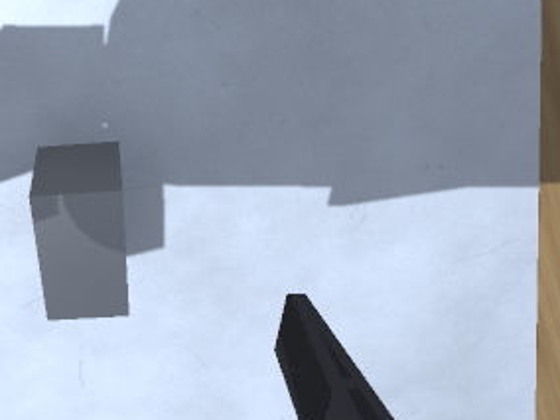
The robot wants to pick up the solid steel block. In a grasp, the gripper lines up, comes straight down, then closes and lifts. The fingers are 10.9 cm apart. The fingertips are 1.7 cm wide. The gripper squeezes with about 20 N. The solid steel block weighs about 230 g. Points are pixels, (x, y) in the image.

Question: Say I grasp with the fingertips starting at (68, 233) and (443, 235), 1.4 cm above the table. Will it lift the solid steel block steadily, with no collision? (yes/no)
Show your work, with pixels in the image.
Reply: Way in: a finger hits the solid steel block at (66, 290).
Answer: no
